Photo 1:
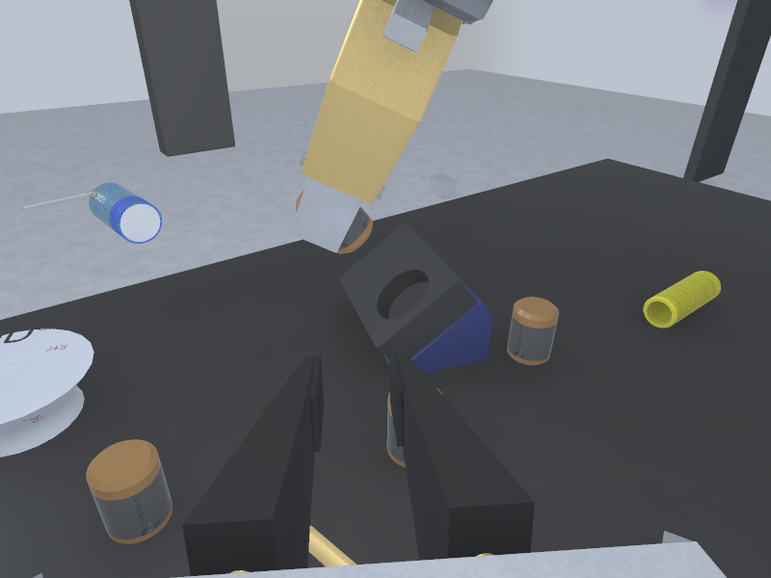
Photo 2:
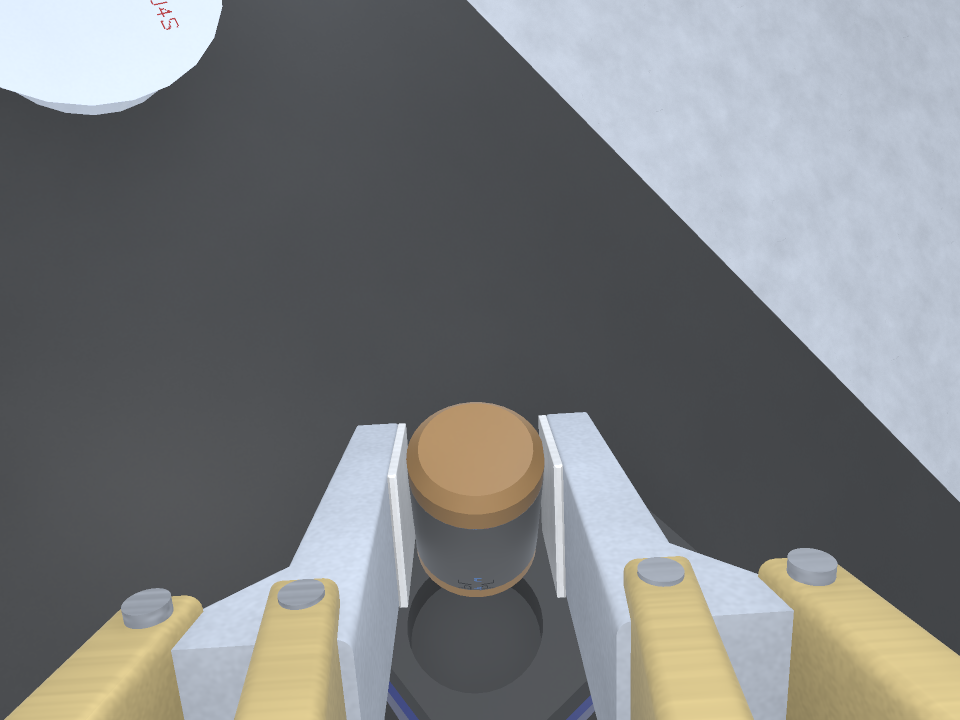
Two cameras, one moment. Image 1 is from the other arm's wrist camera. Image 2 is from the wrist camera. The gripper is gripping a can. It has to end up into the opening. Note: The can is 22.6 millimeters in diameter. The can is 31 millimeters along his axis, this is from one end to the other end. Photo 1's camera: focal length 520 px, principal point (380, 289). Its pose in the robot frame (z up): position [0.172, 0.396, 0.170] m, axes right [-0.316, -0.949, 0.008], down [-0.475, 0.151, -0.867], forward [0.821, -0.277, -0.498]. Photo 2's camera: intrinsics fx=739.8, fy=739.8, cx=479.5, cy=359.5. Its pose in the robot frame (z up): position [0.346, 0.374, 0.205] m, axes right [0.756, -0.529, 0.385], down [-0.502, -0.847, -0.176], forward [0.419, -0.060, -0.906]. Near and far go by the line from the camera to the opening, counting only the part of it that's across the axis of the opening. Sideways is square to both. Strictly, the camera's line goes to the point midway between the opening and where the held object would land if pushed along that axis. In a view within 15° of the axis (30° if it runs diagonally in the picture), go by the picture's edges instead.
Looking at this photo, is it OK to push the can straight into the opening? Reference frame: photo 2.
No. Tilt the can's rear end 3° to the near side, pivoting on its leading end. Then push it straight in.
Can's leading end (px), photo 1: (356, 237)
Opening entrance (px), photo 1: (402, 293)
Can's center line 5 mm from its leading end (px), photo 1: (349, 230)
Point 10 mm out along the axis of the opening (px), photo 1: (391, 282)
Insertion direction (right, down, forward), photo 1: [0.57, 0.60, 0.56]
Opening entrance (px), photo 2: (475, 622)
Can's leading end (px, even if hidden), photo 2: (476, 546)
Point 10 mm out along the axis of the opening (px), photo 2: (474, 605)
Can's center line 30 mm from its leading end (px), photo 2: (475, 451)
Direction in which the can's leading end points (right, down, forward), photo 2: [0.00, 0.69, 0.72]
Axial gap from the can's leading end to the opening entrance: 42.2 mm
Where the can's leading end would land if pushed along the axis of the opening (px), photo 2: (480, 629)
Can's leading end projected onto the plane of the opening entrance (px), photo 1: (405, 291)

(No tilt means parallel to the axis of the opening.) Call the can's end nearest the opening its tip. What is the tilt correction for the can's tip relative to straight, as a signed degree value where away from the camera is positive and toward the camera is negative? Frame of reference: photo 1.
+3°

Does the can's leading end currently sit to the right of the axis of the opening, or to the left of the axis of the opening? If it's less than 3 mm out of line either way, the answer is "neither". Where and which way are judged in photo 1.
neither

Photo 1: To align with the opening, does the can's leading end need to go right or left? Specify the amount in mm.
Left, 2.1 mm
